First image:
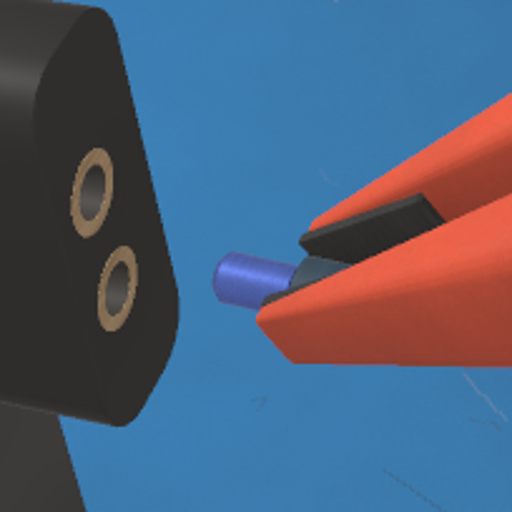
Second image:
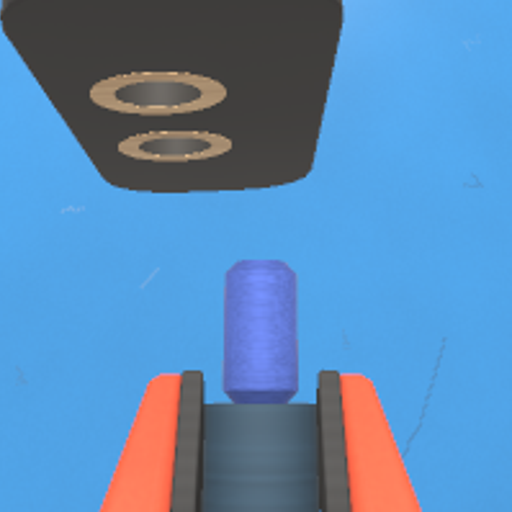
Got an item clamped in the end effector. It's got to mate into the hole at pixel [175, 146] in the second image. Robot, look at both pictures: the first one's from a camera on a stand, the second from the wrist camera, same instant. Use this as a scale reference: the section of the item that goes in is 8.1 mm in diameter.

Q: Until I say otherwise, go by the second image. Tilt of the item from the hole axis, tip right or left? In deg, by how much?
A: right, 2°
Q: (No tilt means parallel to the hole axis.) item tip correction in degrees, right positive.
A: -2
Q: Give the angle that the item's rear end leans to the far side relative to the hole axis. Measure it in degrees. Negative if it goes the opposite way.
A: 1
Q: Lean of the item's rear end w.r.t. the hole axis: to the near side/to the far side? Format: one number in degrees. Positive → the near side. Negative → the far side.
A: -1
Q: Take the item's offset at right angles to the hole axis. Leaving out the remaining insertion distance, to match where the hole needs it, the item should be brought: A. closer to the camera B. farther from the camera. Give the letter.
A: A
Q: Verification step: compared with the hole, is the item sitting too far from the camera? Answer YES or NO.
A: YES
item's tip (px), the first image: (220, 275)
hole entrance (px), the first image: (117, 288)
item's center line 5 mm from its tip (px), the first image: (249, 282)
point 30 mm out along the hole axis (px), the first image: (299, 322)
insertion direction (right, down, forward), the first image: [-0.92, -0.13, 0.37]
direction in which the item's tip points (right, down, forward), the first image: [-0.91, -0.17, 0.39]
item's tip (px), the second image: (260, 262)
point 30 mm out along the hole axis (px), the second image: (174, 444)
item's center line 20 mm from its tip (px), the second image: (260, 469)
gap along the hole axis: 1.3 cm
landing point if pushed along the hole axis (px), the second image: (256, 150)
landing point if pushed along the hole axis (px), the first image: (146, 262)
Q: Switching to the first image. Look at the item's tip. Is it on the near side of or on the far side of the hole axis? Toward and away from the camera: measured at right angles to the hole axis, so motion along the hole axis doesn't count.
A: far side
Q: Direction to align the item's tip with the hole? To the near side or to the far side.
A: near side
